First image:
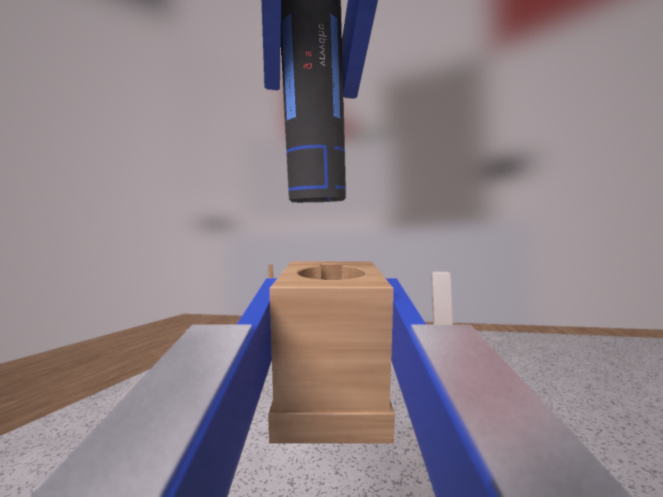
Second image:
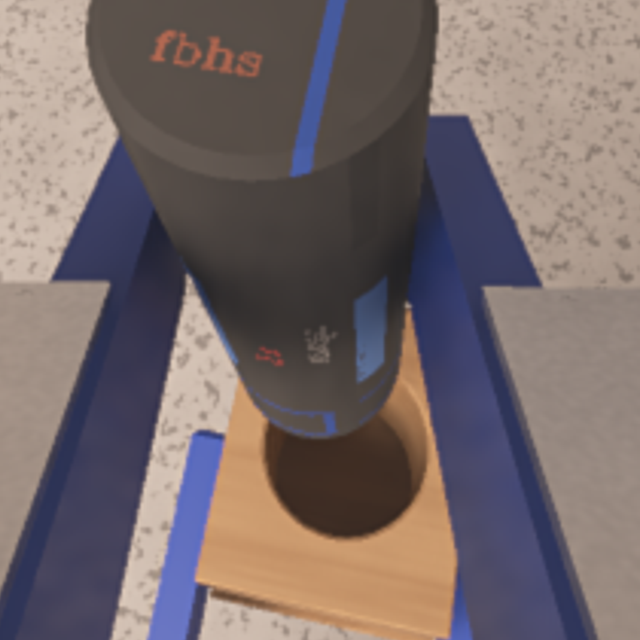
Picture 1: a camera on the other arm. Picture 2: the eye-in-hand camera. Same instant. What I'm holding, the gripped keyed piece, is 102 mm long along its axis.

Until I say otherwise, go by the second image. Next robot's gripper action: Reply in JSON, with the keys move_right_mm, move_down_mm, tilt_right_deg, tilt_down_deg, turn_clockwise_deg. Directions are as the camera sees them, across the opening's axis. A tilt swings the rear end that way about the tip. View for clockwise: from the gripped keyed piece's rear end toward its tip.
{"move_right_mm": 4.4, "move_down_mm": 8.6, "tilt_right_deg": 2, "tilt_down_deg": 0, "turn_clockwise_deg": -1}
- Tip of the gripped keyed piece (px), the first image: (317, 201)
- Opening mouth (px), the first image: (331, 271)
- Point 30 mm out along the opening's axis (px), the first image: (331, 198)
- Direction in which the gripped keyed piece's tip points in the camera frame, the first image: [0.03, 0.99, 0.13]
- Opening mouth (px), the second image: (346, 443)
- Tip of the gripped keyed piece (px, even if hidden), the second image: (319, 351)
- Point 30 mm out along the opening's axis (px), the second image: (349, 411)
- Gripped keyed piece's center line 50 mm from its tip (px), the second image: (301, 246)
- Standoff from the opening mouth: 29.2 mm
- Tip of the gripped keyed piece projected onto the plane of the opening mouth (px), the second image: (320, 390)
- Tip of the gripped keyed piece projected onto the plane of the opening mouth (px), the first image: (318, 267)
